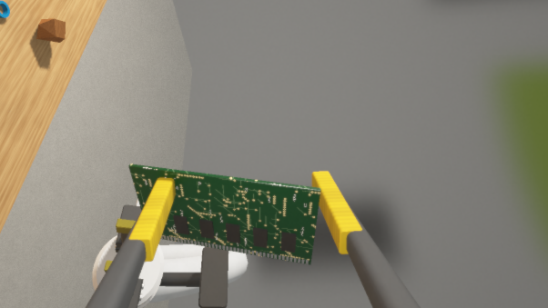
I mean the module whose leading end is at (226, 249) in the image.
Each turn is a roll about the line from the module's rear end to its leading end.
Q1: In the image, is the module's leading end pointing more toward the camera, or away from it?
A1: Away
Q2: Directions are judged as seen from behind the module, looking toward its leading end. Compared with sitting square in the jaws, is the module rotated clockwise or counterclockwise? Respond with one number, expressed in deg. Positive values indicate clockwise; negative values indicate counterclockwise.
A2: 12
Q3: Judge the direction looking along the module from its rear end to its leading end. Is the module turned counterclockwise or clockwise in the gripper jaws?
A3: Clockwise
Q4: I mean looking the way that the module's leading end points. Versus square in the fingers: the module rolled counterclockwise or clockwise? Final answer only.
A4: Clockwise
